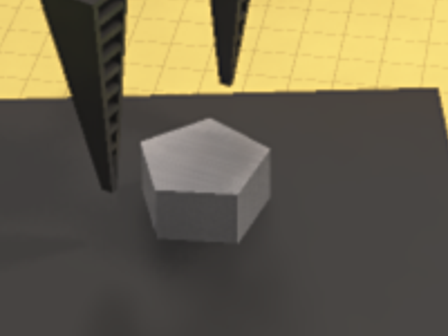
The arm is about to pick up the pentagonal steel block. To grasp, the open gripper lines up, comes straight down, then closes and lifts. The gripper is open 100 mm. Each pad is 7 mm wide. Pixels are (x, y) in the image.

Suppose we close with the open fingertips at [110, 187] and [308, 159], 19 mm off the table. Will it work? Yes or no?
Yes
